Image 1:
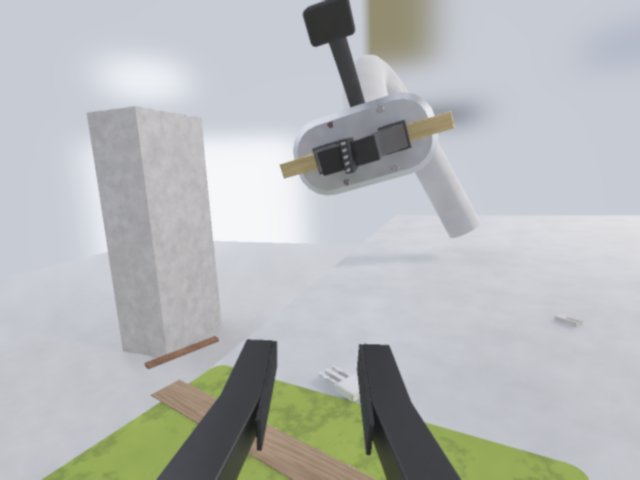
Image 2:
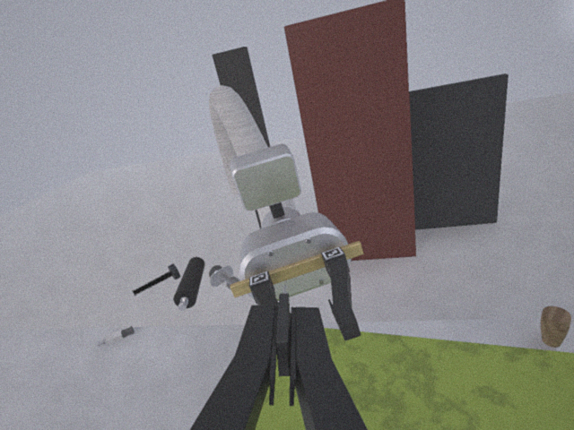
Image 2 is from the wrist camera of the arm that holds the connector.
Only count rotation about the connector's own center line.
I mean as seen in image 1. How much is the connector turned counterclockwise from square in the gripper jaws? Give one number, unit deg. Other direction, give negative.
-5
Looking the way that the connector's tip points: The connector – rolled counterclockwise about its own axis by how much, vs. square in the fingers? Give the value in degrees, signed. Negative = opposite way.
5
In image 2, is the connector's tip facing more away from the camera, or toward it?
Away
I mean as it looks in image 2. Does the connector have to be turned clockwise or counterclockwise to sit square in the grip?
Clockwise
